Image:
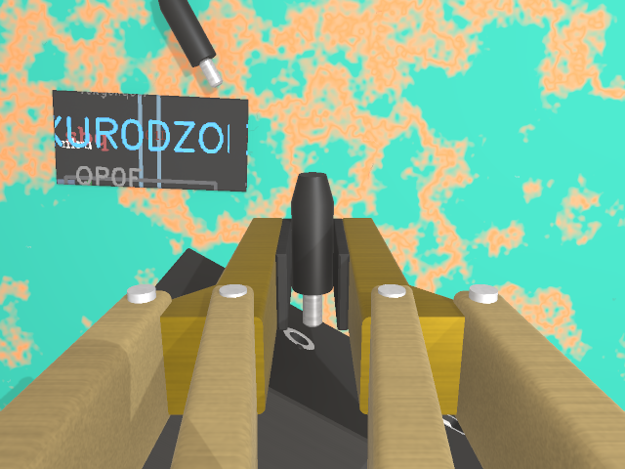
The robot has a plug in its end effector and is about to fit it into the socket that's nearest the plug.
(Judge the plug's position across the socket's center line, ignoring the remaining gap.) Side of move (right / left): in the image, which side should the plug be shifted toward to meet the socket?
Left
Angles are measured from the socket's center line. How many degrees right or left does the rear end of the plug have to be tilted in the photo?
28.7° right.
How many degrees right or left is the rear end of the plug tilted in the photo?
28.7° left.
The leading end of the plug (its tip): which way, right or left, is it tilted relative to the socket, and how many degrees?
Right, 28.7°
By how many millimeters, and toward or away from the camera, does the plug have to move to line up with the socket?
2 mm toward the camera.
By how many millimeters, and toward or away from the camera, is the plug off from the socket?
2 mm away from the camera.
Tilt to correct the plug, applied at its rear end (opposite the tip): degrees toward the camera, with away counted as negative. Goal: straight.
-12.9°
